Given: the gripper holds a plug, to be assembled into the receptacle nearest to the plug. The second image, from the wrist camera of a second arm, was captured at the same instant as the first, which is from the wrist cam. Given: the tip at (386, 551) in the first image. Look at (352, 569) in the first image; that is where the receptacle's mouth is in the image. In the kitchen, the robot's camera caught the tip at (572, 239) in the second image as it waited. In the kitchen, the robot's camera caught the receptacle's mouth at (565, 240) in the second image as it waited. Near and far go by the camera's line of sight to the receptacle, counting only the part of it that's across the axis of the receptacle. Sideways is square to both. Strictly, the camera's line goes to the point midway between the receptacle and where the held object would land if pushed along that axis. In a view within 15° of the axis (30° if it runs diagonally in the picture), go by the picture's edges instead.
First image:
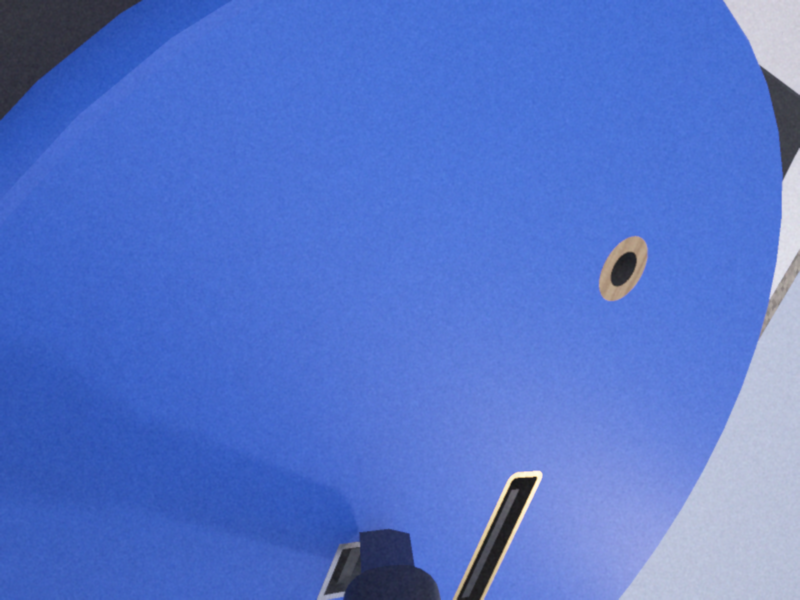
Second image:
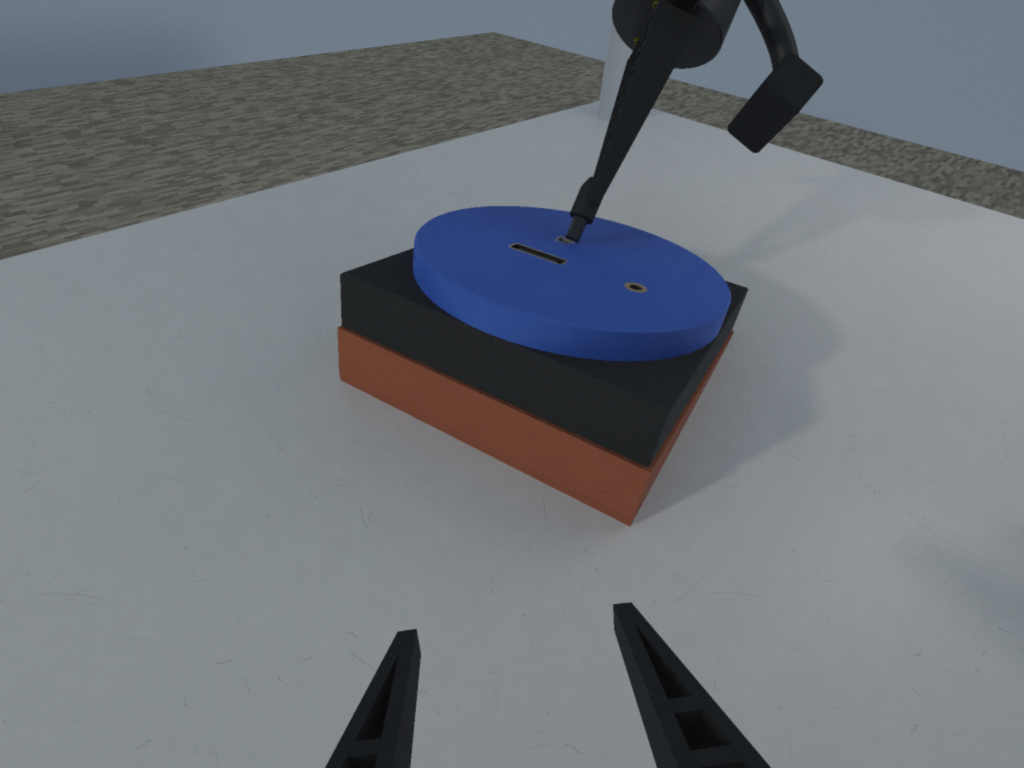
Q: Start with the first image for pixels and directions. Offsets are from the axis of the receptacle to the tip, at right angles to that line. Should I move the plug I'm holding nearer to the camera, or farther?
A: I should move it farther.
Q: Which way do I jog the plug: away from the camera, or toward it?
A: away
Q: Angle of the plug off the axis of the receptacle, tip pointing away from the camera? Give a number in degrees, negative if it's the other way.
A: 27
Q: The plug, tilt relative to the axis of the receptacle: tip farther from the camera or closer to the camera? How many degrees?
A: farther, 27°
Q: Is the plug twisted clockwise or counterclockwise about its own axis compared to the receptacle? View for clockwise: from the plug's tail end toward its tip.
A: counterclockwise
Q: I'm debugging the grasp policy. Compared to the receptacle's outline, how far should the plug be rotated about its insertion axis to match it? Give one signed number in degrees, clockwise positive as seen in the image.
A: 26°
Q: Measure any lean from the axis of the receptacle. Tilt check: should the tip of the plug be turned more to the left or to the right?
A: left
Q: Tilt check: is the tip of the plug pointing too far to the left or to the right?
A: right
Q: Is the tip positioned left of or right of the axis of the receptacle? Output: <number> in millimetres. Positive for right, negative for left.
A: 5
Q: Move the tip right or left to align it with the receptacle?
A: left
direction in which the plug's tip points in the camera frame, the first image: [-0.08, -0.30, 0.95]
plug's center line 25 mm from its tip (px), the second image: (590, 196)
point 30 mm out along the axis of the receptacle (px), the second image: (576, 185)
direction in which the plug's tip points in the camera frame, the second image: [-0.39, 0.92, 0.04]
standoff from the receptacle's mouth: 3 mm
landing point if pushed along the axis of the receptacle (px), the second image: (571, 244)
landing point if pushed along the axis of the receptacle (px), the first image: (376, 539)
